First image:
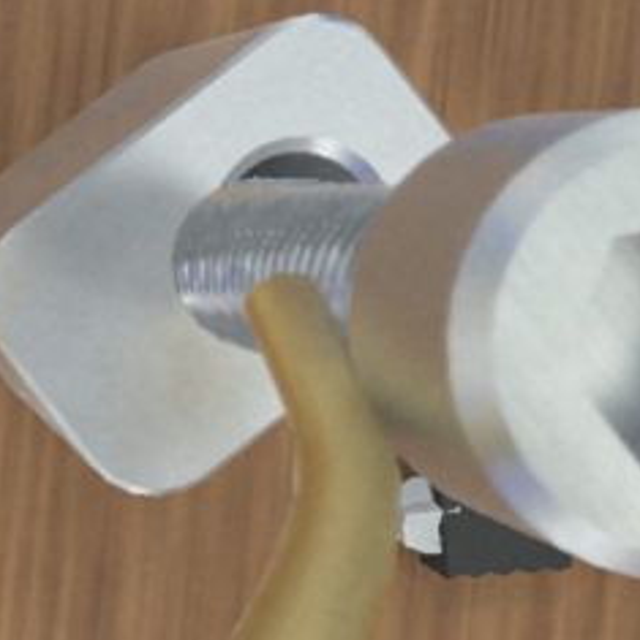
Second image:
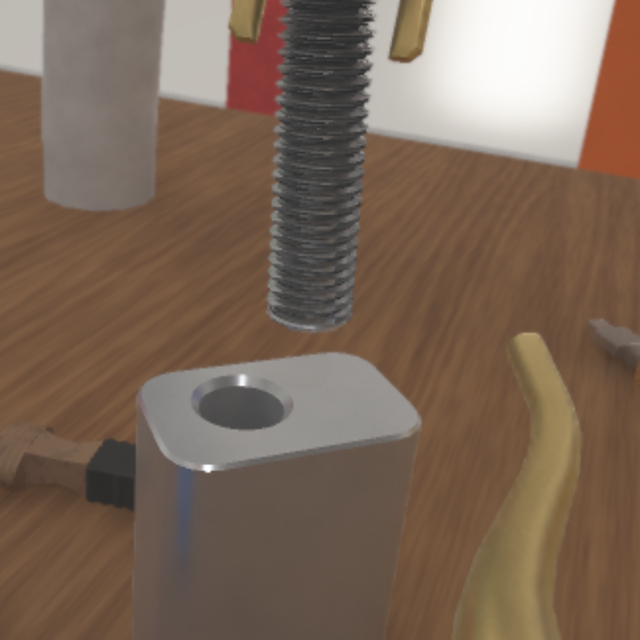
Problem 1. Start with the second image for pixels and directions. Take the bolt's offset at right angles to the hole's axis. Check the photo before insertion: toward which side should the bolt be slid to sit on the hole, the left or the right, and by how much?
The left, 13.8 mm
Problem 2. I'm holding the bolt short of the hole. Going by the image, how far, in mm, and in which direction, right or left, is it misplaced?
13.8 mm, right
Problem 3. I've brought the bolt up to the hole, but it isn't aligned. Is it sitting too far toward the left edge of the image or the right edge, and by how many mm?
The right edge, 13.8 mm
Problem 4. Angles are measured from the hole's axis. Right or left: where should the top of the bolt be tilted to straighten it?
right
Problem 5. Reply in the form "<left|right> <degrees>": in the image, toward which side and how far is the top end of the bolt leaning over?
left 2
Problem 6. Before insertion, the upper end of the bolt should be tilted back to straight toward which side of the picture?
Right
